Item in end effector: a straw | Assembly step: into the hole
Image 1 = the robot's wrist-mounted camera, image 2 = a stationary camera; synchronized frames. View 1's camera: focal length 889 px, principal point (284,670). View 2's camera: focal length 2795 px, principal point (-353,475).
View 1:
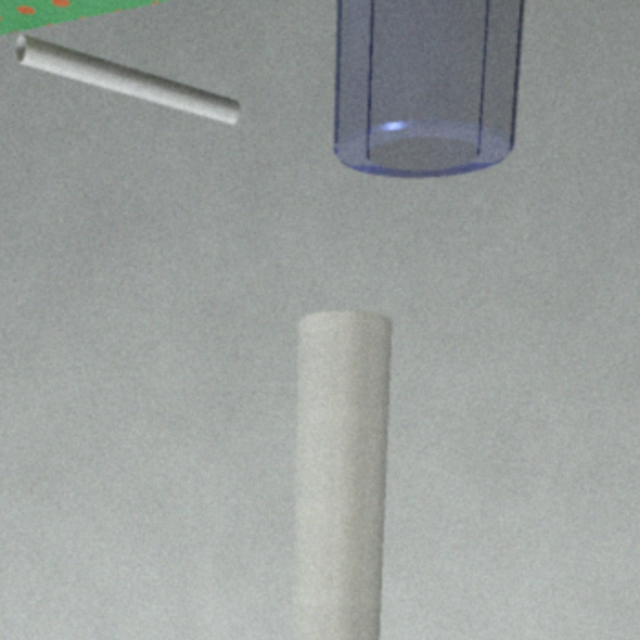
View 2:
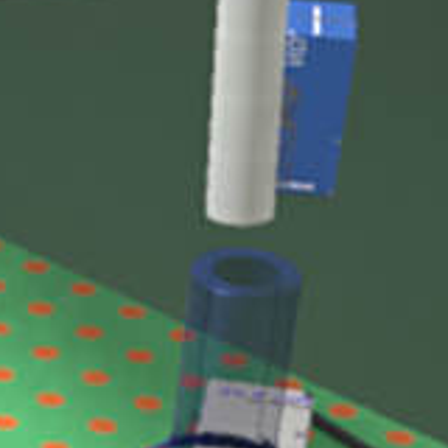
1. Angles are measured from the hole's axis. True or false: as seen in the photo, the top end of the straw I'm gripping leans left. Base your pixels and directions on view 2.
True
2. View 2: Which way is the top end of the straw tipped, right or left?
It's tipped left.
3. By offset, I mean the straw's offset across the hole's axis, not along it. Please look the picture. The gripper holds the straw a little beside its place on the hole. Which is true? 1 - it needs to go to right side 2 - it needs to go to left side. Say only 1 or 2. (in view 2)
1
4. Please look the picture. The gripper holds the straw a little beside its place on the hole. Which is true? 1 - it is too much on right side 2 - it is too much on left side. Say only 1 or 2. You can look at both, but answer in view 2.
2
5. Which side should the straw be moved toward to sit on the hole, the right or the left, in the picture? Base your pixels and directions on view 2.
right
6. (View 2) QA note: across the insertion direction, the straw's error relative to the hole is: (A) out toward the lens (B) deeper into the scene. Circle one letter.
A
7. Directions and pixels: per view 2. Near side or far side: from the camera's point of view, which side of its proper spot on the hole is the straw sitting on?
Near side
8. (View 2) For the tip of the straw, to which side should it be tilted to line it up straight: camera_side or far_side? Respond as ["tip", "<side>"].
["tip", "far_side"]
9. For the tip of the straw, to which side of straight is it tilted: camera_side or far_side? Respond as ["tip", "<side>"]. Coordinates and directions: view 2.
["tip", "camera_side"]
